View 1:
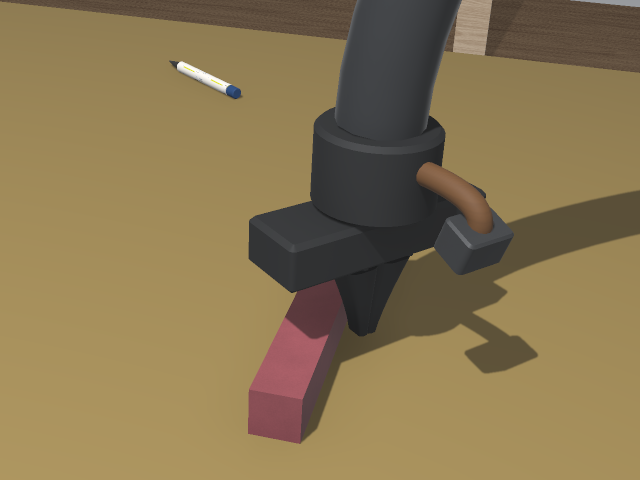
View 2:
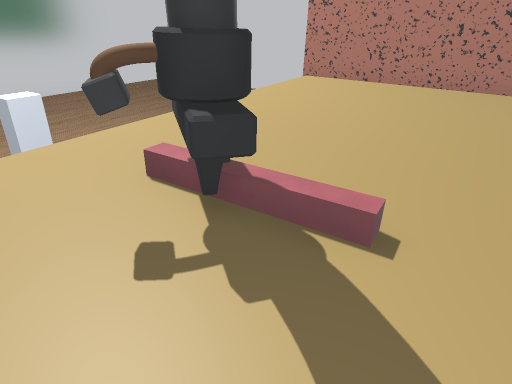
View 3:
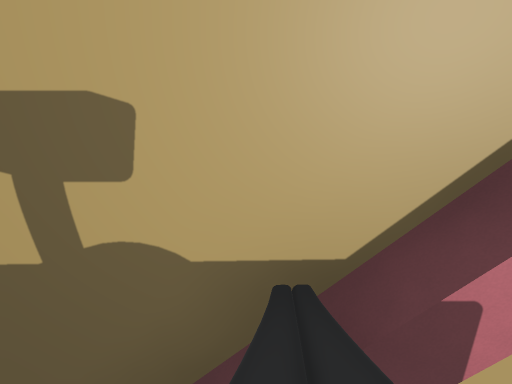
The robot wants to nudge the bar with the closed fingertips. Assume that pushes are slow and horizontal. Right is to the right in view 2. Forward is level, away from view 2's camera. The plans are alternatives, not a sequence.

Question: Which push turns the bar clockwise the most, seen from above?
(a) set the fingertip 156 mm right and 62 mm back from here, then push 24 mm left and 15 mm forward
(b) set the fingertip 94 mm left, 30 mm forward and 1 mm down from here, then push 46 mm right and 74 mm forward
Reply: (b)
